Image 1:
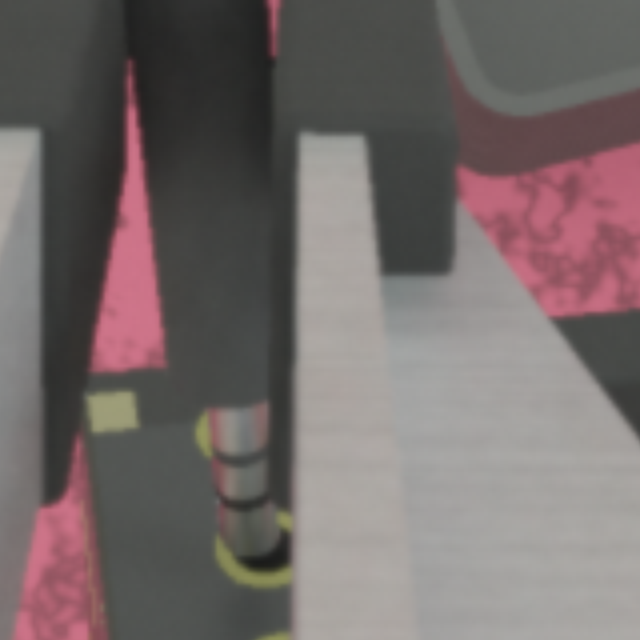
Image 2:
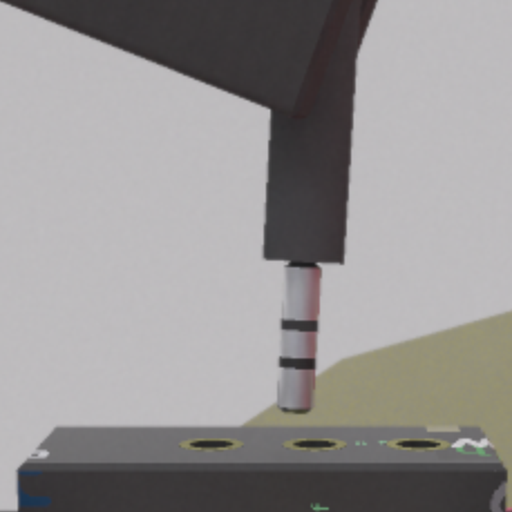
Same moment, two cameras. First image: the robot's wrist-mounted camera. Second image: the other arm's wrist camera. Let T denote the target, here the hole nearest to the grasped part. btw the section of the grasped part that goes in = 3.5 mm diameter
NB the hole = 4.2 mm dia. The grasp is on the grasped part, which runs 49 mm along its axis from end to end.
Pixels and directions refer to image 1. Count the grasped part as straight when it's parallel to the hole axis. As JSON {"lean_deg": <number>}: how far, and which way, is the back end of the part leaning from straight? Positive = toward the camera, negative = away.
{"lean_deg": -2.8}

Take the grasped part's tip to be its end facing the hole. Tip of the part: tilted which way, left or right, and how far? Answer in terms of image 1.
4.5° to the right

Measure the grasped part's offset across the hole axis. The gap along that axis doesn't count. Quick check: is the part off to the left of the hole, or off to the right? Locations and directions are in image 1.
It's off to the left.

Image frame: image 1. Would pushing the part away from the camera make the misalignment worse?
No

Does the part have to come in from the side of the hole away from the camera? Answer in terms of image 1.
No
